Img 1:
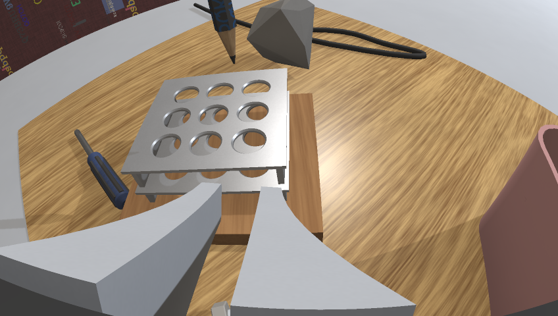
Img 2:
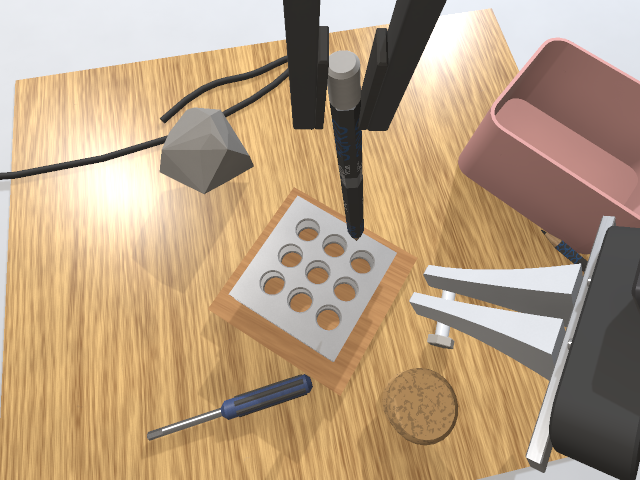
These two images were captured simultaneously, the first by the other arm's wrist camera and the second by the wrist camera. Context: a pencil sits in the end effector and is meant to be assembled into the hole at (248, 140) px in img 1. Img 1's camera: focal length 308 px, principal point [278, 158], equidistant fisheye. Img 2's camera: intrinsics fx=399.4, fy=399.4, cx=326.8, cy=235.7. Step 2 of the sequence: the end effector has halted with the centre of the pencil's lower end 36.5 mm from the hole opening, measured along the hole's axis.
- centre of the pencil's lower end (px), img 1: [234, 63]
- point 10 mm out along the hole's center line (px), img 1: [245, 124]
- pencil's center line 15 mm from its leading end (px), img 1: [226, 29]
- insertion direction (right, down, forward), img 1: [0.09, 0.67, 0.74]
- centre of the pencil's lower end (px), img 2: [356, 240]
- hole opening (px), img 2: [362, 262]
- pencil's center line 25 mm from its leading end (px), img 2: [355, 225]
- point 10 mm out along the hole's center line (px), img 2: [363, 258]
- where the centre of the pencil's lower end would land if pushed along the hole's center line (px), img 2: [351, 257]
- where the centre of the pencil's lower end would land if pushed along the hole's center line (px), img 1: [248, 129]

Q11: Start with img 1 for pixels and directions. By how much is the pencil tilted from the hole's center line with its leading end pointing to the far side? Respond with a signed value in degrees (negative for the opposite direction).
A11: -6.0

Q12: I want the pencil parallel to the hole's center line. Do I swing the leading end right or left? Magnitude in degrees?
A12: 1.7° left

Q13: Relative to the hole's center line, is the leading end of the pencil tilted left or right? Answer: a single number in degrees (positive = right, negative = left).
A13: 1.7

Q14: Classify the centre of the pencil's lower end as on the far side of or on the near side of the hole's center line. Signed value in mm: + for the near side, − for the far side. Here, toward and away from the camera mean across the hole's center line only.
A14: -7.5

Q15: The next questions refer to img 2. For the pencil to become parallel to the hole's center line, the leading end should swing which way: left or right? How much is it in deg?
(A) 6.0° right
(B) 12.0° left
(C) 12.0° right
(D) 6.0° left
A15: D

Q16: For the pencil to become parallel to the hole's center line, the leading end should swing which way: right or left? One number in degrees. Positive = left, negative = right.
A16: 6.0
